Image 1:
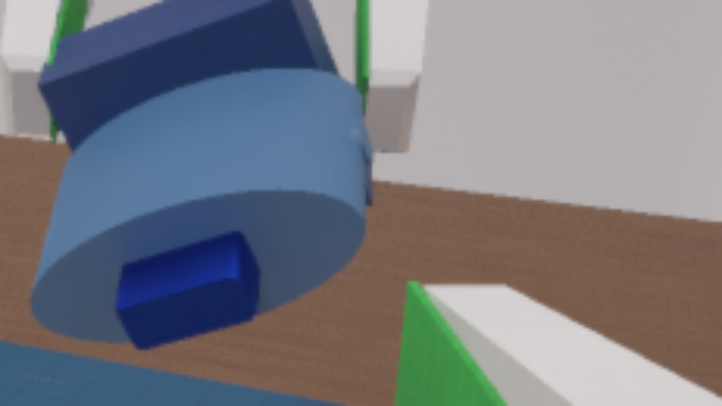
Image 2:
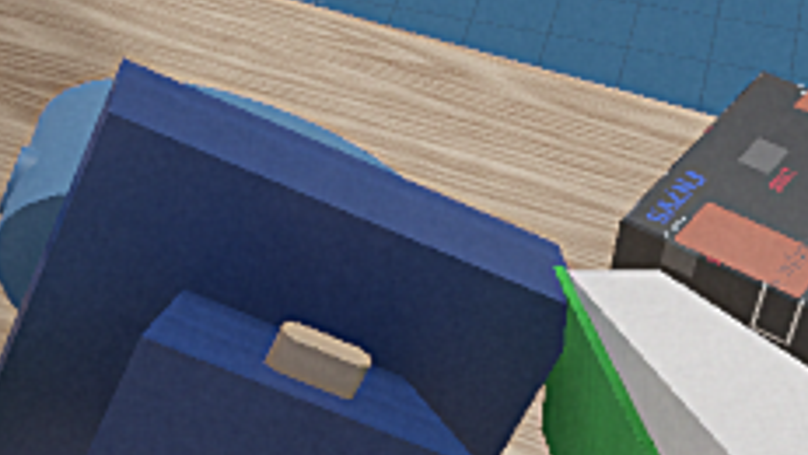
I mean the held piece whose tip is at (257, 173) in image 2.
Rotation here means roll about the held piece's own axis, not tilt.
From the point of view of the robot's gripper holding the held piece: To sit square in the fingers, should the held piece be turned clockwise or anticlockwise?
Anticlockwise
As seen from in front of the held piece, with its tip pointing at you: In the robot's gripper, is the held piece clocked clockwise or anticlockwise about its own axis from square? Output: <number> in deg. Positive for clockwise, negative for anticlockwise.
-24
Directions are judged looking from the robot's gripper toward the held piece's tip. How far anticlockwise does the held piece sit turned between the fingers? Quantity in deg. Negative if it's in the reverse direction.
-24
